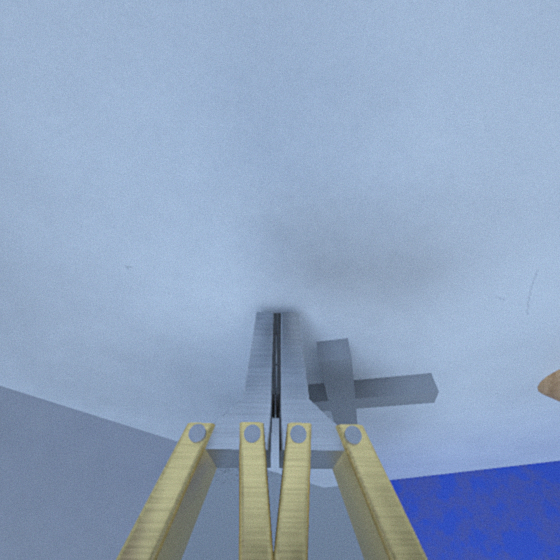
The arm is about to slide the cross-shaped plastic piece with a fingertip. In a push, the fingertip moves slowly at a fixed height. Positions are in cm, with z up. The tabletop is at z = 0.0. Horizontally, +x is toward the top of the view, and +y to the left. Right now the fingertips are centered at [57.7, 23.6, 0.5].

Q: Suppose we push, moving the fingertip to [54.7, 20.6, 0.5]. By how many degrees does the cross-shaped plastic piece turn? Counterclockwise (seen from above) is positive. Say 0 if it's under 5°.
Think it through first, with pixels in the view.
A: The push goes from [277, 328] to [336, 364].
In the view, it goes mostly right.
The center of mass is at [341, 395].
The push's line passes above the center of mass.
Pushing right, above the center of mass, turns it clockwise.
Answer: -16

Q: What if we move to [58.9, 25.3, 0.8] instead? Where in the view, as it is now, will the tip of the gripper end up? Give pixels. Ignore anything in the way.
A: [233, 314]

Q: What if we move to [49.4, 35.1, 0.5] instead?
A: [96, 404]
